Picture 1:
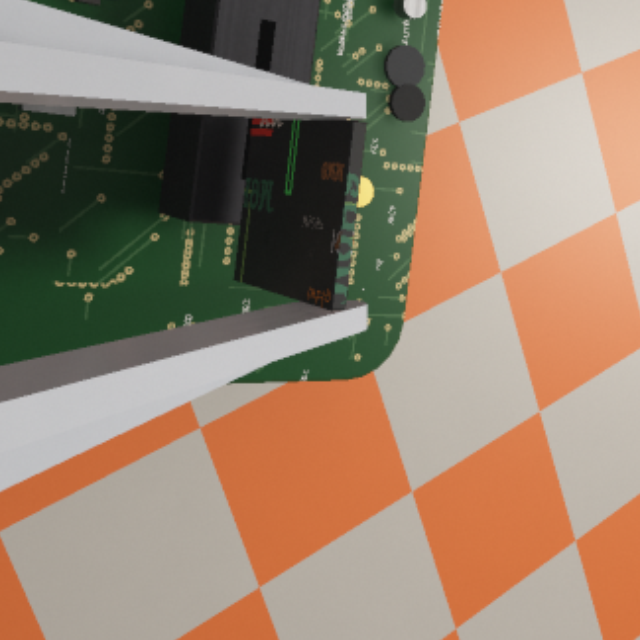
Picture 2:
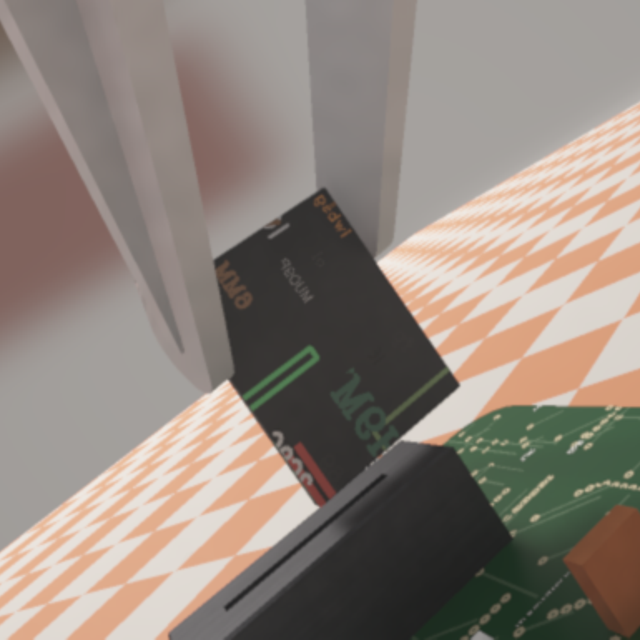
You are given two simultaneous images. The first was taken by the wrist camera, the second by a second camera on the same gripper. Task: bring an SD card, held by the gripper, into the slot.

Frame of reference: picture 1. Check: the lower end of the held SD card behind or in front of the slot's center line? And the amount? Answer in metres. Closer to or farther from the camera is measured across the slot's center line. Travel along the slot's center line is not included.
In front, 0.0002 m

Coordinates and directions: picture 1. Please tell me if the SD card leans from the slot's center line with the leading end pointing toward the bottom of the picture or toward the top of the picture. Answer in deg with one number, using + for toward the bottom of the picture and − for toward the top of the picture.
1.4

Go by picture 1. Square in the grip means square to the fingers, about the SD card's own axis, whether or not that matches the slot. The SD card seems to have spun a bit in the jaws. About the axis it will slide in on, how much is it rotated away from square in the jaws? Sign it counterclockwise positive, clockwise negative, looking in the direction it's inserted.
-6.3°

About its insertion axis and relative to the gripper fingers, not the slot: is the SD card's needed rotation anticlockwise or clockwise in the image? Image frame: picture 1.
anticlockwise

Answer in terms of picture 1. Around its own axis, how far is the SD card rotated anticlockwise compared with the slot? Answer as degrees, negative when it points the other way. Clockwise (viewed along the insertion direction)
-0.2
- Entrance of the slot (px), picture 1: [258, 100]
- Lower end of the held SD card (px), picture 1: [249, 199]
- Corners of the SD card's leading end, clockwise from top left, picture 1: [252, 117], [265, 119], [246, 280], [233, 279]
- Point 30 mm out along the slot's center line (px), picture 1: [350, 104]
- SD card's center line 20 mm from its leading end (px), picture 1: [308, 208]
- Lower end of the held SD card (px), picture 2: [391, 444]
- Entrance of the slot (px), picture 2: [309, 538]
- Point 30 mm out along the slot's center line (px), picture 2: [171, 331]
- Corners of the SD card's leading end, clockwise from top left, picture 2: [315, 506], [454, 386], [461, 386], [320, 508]
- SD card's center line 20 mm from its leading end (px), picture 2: [302, 315]
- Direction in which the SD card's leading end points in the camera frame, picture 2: [0.56, 0.82, 0.04]
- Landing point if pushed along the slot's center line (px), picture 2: [402, 461]
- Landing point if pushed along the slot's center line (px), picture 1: [242, 197]

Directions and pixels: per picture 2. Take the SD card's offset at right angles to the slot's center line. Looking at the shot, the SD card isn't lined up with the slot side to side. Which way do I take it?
Left

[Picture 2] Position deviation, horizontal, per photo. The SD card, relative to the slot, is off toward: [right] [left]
Right

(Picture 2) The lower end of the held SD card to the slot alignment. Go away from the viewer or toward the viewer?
Toward

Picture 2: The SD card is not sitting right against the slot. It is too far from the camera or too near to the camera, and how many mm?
Too far from the camera, by 2.4 mm.
